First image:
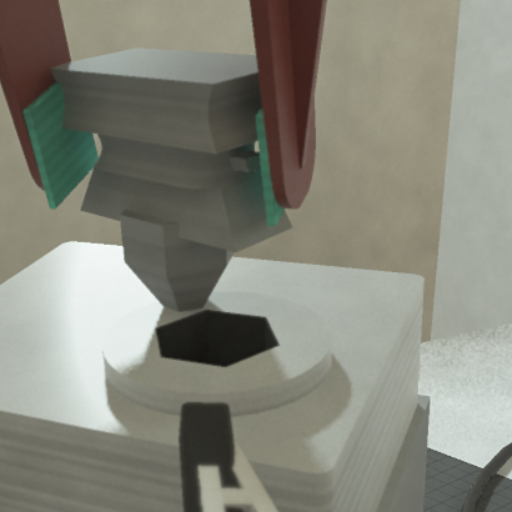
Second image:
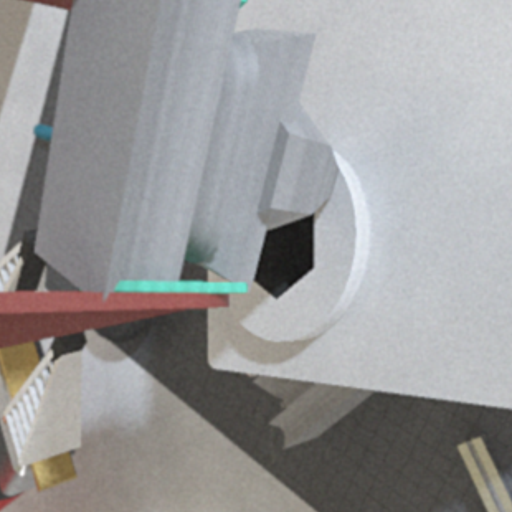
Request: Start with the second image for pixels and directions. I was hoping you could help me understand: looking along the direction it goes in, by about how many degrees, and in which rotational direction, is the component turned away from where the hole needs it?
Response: 21° clockwise

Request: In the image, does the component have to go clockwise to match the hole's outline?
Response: No.

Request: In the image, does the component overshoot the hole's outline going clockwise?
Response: Yes.

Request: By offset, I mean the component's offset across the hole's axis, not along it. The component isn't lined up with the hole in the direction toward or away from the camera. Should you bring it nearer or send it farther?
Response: Farther

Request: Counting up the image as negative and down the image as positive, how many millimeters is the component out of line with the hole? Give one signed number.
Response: -16.1 mm

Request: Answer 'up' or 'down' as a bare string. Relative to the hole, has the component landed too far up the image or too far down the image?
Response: up

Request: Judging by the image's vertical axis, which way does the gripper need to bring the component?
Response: Down
